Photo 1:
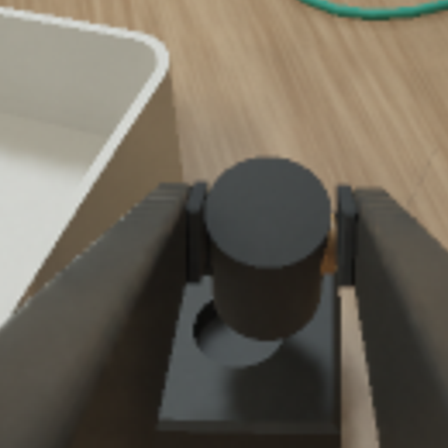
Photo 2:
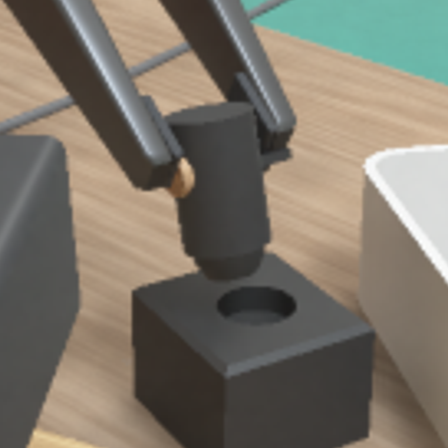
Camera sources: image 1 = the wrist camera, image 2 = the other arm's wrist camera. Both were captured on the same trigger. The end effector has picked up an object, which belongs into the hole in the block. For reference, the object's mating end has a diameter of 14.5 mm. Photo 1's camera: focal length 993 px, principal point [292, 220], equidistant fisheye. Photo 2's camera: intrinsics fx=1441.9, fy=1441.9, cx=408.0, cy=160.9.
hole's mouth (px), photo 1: [239, 328]
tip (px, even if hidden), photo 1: [266, 305]
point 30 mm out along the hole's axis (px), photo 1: [229, 213]
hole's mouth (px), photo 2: [256, 305]
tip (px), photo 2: [232, 272]
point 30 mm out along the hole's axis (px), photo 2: [259, 171]
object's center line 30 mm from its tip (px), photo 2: [209, 127]
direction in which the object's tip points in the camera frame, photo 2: [0.11, 0.96, 0.25]
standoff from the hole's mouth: 8.5 mm
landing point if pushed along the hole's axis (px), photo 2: [231, 309]
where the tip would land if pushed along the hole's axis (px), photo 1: [267, 334]
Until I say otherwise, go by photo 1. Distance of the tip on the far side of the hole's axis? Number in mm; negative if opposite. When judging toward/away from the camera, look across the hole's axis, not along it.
-1.7
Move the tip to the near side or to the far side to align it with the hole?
far side
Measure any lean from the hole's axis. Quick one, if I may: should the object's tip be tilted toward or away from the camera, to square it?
Toward
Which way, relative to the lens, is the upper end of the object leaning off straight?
Toward the lens
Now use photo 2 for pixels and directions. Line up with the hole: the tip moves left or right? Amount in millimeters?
right, 5.0 mm
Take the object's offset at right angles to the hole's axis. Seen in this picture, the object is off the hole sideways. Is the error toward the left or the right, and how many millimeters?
Toward the left, 5.0 mm
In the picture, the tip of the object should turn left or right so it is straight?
left
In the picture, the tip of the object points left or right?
right
